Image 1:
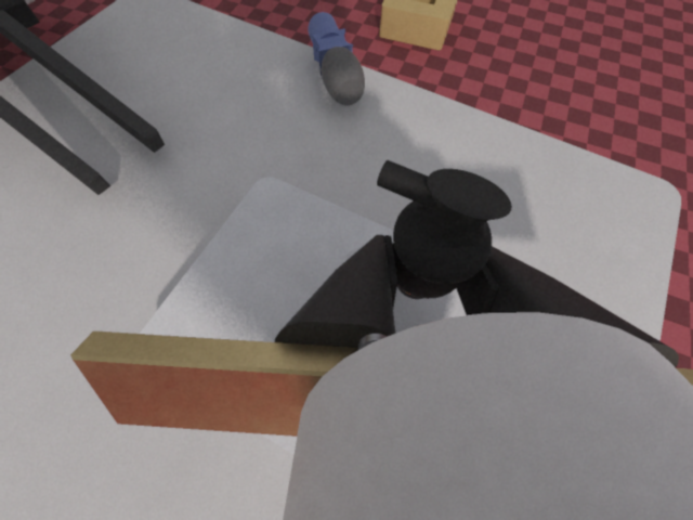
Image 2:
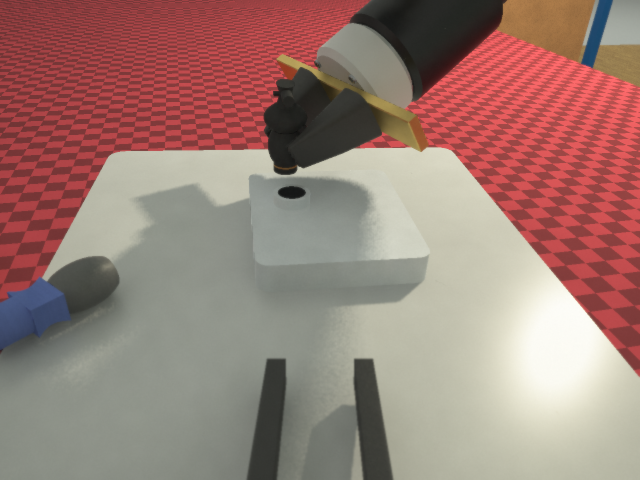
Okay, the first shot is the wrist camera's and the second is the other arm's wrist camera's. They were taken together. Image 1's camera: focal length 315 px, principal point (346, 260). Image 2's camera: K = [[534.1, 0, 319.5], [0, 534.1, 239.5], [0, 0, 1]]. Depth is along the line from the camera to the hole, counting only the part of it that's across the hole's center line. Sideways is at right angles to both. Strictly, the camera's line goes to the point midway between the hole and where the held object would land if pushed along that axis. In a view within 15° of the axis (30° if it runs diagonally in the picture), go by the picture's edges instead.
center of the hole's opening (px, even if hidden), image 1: (368, 271)
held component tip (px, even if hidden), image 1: (415, 280)
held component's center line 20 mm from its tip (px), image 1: (430, 255)
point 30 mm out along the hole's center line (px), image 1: (376, 230)
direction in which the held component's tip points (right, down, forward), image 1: [-0.01, 0.40, 0.92]
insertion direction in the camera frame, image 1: [-0.01, 0.40, 0.92]
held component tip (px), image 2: (285, 170)
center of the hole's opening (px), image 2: (291, 192)
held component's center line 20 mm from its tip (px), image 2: (285, 136)
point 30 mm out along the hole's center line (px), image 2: (292, 140)
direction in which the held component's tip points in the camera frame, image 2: [-0.03, 0.85, 0.53]
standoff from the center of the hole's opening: 5.9 mm
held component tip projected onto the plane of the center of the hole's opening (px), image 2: (285, 179)
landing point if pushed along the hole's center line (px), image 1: (411, 286)
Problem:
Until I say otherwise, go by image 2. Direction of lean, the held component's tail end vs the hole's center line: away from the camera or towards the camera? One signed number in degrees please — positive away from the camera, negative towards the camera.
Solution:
0
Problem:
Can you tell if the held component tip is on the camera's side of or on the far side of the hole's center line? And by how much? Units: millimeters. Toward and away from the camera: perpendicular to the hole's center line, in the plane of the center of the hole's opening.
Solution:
15.4 mm to the far side
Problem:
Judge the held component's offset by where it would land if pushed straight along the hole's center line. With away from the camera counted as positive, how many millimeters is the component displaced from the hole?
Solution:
15.4 mm
